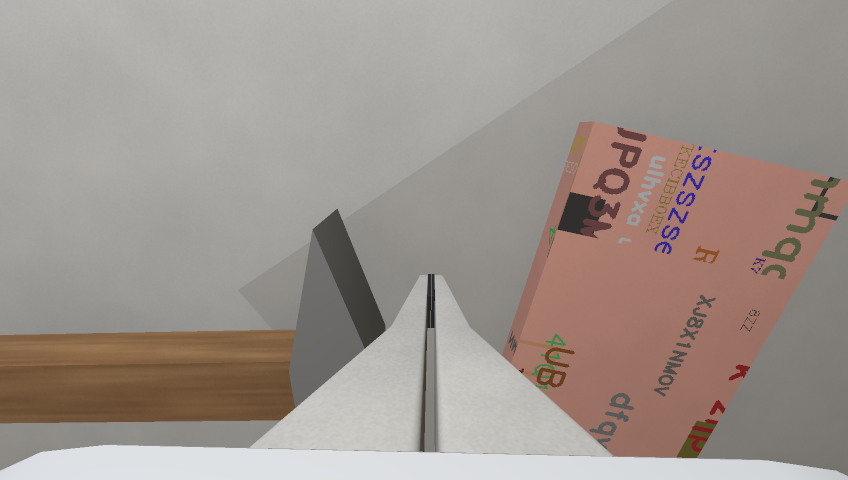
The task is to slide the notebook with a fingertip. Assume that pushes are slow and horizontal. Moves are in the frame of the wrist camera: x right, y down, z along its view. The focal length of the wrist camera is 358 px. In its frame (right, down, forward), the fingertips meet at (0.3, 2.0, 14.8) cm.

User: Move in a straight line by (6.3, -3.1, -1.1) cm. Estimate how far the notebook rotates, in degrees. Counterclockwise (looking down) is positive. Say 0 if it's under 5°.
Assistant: -14

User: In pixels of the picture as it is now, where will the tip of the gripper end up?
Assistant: (596, 211)

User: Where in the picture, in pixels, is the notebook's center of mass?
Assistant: (633, 329)

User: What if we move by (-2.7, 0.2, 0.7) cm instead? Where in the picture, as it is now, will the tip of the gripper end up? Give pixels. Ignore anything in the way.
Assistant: (369, 292)

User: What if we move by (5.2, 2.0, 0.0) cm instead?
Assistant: (556, 336)
